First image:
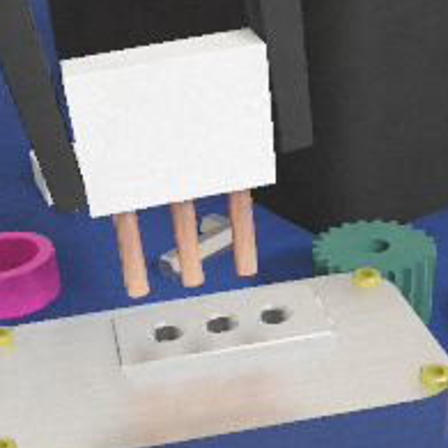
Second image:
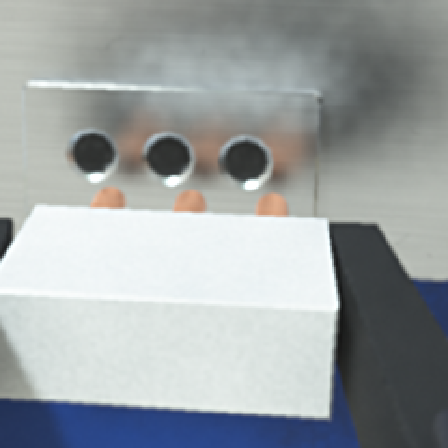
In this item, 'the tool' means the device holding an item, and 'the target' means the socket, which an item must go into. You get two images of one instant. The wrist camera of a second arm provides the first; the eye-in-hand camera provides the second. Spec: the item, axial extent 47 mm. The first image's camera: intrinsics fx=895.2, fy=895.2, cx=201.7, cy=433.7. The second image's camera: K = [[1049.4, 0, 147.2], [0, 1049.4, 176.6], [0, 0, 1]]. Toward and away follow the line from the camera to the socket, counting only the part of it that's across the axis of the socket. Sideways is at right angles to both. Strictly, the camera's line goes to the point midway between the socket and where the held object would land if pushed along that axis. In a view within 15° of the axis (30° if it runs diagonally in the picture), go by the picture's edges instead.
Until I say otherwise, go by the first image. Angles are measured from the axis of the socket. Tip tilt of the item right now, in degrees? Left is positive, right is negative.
-2°

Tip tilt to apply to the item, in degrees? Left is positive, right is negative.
+2°

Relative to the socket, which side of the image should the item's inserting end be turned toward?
Left

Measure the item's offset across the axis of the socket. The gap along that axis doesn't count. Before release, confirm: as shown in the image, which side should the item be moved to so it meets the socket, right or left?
Right

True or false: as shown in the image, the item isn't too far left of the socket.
False

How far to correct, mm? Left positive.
-5.2 mm

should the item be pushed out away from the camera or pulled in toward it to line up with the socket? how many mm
pulled in toward the camera, 3.8 mm
